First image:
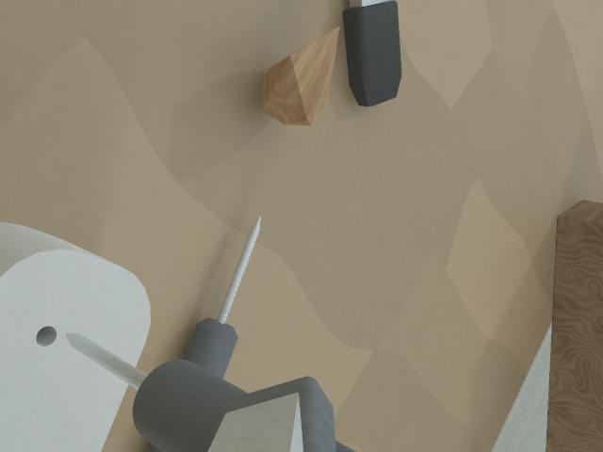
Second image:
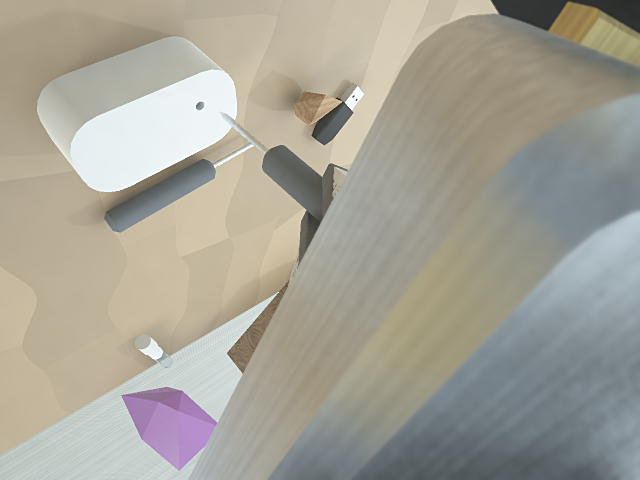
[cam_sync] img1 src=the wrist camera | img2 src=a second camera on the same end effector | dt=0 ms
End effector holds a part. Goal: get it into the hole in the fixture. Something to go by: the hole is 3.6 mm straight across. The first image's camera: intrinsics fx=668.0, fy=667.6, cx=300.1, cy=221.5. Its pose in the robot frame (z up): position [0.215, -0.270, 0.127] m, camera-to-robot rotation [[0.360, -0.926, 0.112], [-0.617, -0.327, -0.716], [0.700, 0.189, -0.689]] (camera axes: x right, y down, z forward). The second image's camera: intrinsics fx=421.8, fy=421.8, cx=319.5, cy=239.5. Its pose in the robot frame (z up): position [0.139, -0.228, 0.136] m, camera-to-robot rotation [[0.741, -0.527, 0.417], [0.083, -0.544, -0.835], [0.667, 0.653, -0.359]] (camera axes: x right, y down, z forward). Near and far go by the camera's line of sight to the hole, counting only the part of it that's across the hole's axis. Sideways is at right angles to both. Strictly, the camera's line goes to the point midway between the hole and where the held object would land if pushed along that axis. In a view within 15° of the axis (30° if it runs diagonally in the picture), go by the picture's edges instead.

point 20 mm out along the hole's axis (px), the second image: (233, 137)
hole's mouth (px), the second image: (200, 105)
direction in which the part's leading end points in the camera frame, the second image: [-0.68, -0.63, 0.38]
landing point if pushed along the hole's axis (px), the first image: (43, 318)
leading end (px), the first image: (66, 334)
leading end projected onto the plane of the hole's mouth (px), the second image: (206, 98)
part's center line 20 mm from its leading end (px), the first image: (131, 375)
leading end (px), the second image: (219, 111)
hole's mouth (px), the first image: (46, 336)
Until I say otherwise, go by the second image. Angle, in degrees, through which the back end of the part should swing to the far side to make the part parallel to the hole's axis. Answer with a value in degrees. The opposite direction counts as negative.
1
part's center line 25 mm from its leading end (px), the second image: (265, 151)
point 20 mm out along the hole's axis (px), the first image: (106, 378)
